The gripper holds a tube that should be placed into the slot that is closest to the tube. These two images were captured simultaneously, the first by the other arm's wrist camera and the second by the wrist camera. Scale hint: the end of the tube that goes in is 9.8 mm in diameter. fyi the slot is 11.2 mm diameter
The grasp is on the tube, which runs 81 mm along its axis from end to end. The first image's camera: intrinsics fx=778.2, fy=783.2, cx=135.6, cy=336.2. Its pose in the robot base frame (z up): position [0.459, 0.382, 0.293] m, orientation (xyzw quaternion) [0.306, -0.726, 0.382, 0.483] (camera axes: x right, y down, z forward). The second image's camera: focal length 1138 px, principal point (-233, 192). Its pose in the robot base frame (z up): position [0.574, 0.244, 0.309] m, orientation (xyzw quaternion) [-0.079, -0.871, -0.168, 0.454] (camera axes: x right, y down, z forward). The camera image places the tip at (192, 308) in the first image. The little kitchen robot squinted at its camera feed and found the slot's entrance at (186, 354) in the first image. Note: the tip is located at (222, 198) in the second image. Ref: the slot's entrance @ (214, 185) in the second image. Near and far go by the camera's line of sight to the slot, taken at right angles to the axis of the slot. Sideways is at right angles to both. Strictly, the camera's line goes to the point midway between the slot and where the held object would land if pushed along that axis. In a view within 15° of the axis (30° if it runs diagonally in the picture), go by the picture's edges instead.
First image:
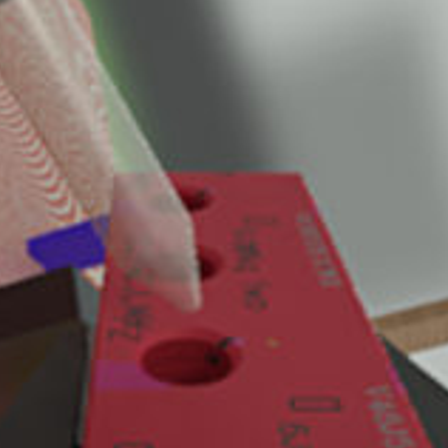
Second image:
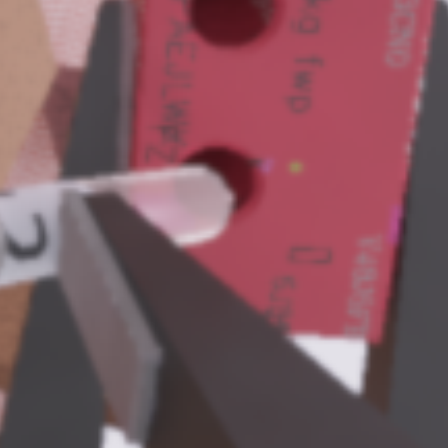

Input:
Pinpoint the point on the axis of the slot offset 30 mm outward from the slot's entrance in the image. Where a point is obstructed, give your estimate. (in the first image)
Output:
(196, 104)
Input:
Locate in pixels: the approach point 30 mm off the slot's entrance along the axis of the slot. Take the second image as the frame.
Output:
(239, 271)
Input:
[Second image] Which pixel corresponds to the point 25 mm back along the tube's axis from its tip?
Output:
(133, 214)
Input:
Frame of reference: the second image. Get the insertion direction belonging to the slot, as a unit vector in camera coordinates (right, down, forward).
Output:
[0.26, -0.35, 0.90]
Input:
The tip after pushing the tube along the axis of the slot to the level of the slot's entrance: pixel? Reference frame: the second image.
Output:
(218, 183)
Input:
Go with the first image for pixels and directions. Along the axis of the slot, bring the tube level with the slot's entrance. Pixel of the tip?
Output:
(190, 352)
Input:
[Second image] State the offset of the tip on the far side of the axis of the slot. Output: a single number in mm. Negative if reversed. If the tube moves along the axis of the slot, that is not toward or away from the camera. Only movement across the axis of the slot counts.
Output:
-0.2
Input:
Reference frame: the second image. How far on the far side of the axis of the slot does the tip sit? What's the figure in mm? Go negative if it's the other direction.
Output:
-0.2
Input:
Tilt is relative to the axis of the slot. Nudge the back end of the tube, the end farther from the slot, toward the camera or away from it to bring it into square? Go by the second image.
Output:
Away from it
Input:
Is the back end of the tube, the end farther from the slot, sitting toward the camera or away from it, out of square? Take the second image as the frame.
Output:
Toward the camera
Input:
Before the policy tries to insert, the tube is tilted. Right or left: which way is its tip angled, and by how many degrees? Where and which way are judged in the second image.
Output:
Right, 25 degrees
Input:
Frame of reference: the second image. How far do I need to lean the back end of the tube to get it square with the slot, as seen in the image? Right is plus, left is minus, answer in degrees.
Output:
25°
